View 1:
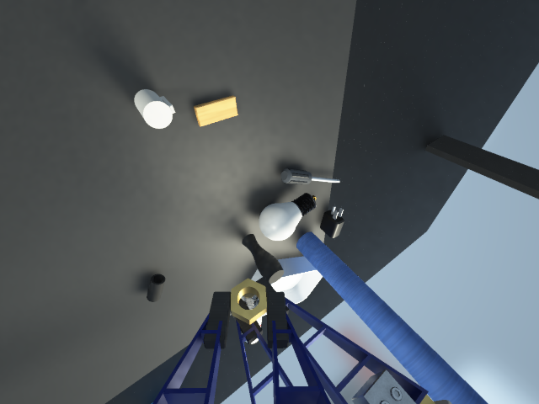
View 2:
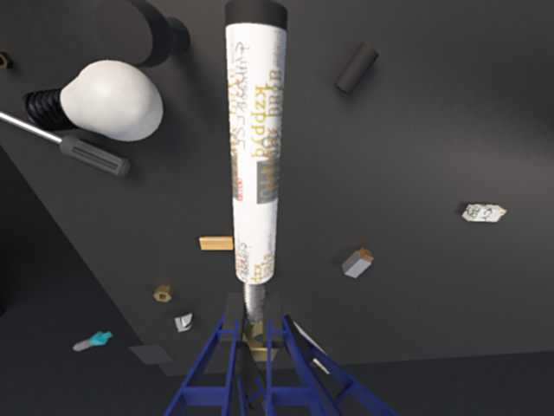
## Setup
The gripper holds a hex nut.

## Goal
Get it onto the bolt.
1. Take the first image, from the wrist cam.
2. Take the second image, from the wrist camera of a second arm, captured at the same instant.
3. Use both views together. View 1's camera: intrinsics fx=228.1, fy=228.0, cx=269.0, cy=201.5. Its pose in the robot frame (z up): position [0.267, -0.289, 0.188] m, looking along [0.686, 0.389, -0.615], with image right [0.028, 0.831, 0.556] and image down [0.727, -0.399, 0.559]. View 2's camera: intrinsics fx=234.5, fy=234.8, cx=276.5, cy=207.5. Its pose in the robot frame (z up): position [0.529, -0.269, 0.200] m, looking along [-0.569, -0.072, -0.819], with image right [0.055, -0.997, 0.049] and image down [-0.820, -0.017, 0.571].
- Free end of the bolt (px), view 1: (248, 288)
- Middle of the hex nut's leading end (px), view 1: (249, 303)
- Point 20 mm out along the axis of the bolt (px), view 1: (247, 275)
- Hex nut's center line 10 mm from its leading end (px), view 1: (248, 298)
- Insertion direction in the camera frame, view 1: [-0.05, 0.65, 0.76]
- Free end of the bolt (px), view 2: (254, 315)
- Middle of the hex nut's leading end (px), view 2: (262, 331)
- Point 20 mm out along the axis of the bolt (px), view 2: (254, 337)
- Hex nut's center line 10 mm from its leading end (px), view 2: (262, 343)
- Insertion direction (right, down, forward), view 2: [0.05, -0.89, -0.46]
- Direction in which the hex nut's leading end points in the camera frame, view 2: [0.05, -0.89, -0.46]
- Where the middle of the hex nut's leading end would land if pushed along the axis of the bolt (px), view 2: (262, 329)
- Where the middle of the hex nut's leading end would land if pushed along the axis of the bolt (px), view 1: (249, 304)

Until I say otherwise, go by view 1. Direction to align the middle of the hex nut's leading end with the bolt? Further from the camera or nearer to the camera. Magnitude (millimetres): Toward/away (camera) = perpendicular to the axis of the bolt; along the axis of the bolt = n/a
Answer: Further, 9.7 mm

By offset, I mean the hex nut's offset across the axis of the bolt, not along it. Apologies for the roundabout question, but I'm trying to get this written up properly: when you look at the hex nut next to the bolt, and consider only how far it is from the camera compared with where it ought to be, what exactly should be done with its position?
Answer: Move it farther from the camera
